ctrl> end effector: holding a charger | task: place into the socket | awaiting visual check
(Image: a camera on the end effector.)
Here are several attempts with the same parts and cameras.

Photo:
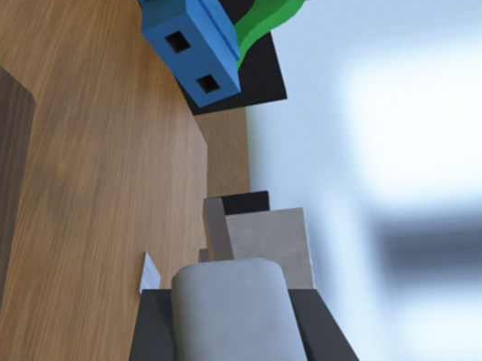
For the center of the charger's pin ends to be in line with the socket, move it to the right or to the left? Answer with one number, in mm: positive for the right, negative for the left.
-1.0

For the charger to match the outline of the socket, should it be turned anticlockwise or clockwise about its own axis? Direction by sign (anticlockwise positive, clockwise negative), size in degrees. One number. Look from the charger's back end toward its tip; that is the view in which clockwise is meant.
30
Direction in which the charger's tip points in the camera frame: [-0.09, -0.67, 0.74]

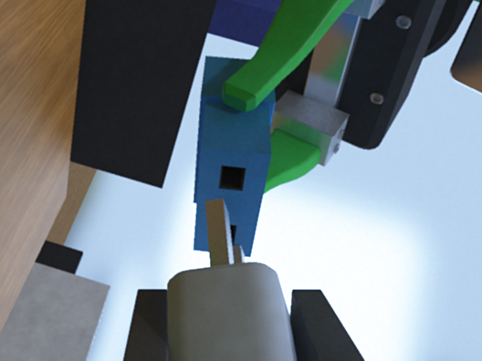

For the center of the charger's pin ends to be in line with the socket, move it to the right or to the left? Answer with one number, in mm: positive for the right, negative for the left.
0.2

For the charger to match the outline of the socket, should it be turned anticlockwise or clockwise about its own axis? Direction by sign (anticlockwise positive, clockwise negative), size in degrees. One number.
-16
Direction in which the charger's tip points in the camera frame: [0.00, -0.71, 0.71]

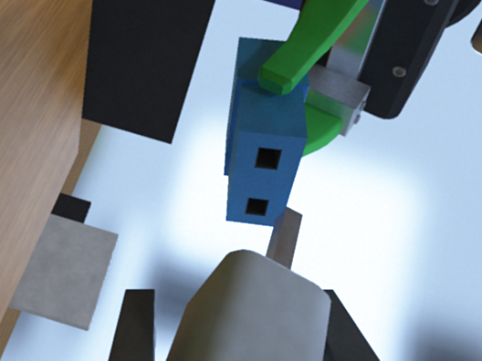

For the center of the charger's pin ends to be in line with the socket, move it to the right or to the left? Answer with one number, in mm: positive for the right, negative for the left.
-1.7

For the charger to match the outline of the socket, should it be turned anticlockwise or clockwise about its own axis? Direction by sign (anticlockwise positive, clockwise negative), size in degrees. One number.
15
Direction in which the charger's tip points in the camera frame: [0.38, -0.58, 0.72]

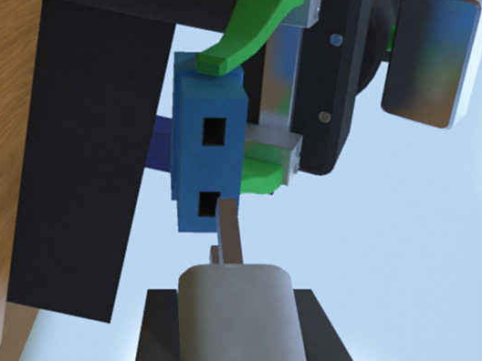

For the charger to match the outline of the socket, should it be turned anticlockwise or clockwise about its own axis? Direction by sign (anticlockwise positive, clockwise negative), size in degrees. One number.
-1
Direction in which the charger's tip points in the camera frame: [0.00, -0.71, 0.71]

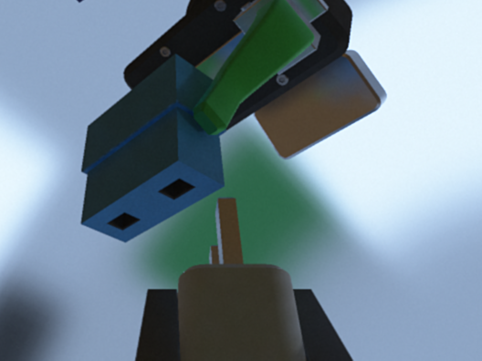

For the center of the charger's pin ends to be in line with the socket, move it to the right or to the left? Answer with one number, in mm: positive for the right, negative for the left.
-18.2

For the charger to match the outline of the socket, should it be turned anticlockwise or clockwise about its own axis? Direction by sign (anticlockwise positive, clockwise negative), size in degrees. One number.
-42
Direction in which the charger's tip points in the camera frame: [0.00, -0.71, 0.71]

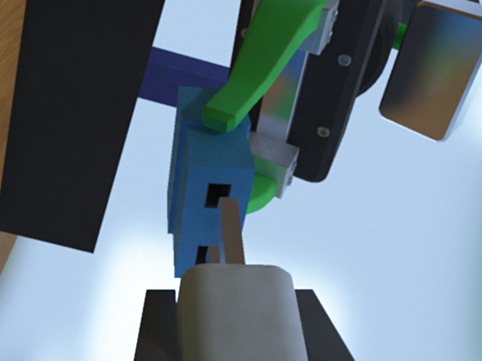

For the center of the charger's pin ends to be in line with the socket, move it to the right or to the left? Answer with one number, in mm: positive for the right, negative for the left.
-2.0

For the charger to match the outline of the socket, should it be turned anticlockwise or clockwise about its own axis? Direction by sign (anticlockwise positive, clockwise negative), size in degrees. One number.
-2
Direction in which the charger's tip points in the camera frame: [0.00, -0.71, 0.71]

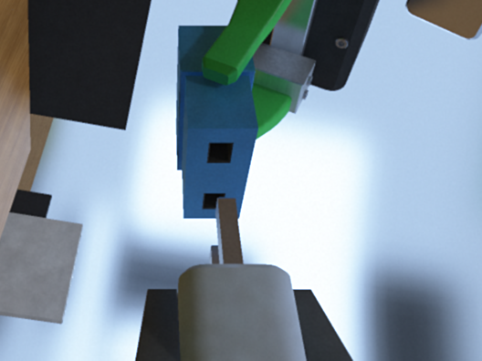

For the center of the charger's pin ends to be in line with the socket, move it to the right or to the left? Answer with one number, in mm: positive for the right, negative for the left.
0.0

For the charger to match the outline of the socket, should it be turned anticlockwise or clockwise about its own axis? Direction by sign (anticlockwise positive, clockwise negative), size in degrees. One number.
0
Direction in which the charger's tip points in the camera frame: [0.00, -0.71, 0.71]

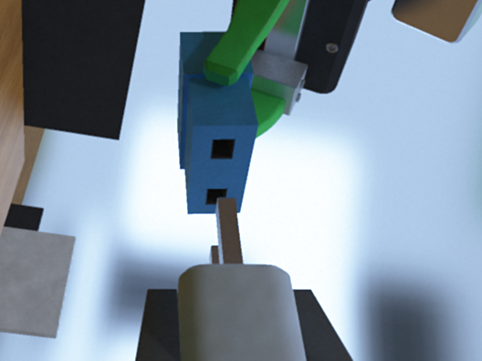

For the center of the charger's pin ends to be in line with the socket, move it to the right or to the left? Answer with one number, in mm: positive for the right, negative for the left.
1.3

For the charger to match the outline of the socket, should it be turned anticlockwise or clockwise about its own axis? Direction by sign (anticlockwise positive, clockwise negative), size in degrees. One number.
0
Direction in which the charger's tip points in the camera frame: [0.00, -0.71, 0.71]
